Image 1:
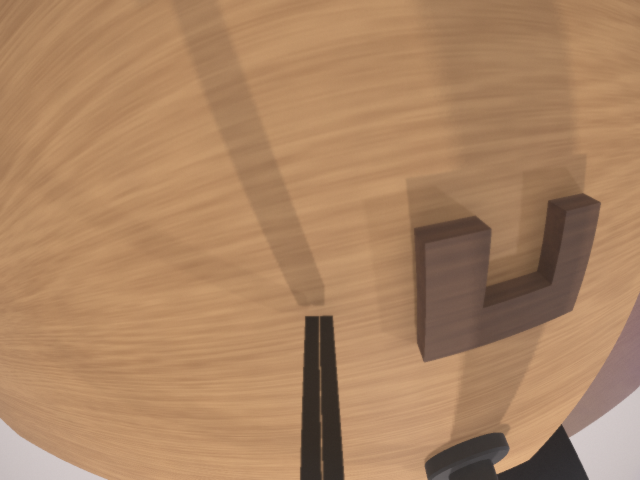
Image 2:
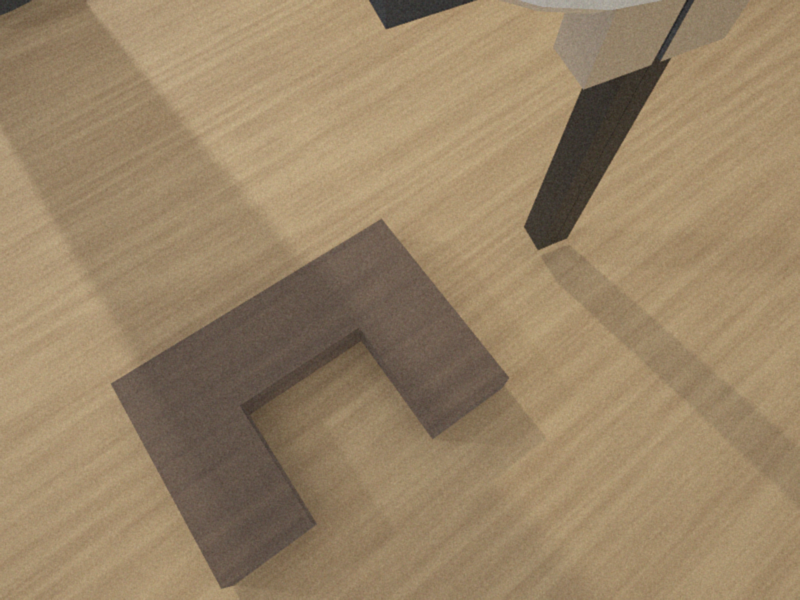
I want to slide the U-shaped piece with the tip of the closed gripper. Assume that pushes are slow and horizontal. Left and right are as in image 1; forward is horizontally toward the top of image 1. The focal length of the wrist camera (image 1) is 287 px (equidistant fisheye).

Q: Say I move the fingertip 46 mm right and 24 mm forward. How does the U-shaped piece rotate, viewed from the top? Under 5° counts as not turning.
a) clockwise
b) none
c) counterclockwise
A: a

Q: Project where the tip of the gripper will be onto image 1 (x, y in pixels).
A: (440, 269)

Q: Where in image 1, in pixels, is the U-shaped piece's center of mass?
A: (513, 286)

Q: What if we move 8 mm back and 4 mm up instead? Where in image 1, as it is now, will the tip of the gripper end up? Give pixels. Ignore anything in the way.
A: (319, 342)

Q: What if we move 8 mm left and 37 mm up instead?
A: (293, 400)
